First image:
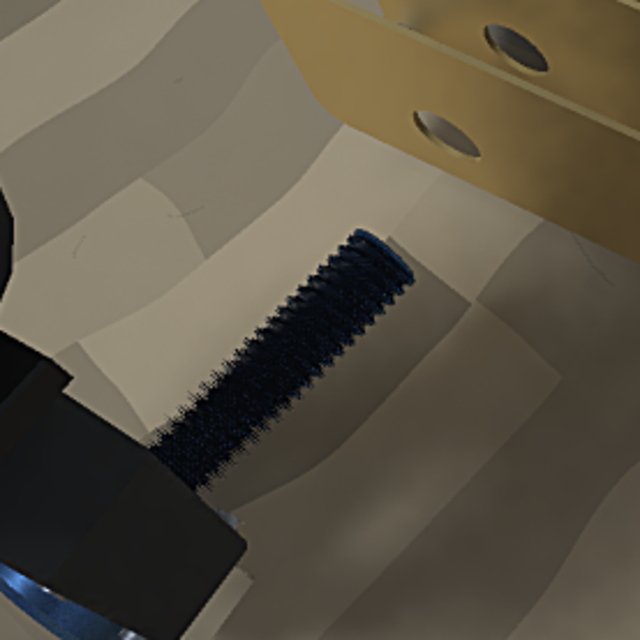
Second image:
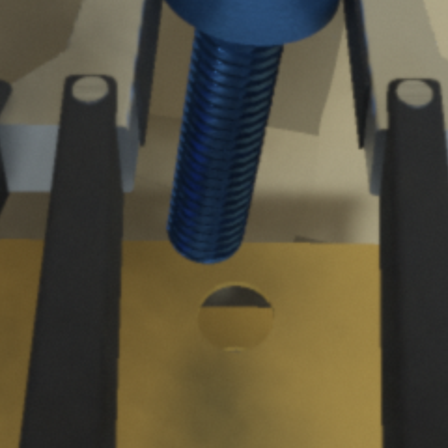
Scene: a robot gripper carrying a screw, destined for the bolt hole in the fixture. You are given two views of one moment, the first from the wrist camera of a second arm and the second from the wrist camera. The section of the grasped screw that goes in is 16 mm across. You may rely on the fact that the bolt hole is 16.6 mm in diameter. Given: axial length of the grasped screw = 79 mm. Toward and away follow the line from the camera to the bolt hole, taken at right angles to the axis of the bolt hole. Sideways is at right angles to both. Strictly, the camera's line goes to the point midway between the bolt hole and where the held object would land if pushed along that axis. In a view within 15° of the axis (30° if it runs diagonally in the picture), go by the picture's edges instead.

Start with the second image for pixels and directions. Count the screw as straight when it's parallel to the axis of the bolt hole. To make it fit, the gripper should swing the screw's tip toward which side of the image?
Right
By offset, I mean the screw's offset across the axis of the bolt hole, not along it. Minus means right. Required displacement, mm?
-6 mm
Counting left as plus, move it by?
-6 mm
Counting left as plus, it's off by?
6 mm
